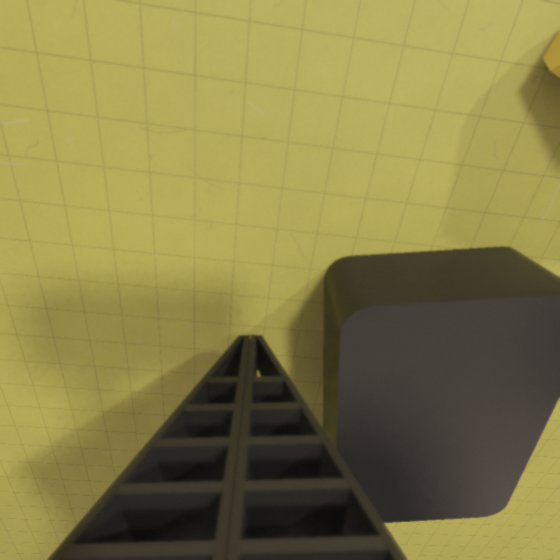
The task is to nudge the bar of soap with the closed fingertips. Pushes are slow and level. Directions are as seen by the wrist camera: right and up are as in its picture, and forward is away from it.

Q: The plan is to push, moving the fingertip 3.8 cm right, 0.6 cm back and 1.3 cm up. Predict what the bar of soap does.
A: It slides, and turns clockwise by about 25° (seen from above).

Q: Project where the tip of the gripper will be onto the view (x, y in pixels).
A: (387, 310)

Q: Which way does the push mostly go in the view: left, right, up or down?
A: right

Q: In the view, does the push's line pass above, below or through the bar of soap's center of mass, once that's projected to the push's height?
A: Above it

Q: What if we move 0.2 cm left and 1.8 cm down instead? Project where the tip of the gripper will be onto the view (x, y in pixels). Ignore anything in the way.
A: (246, 415)

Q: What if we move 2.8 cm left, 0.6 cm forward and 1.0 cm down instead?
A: (164, 381)

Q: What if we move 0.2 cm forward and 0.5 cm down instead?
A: (251, 368)
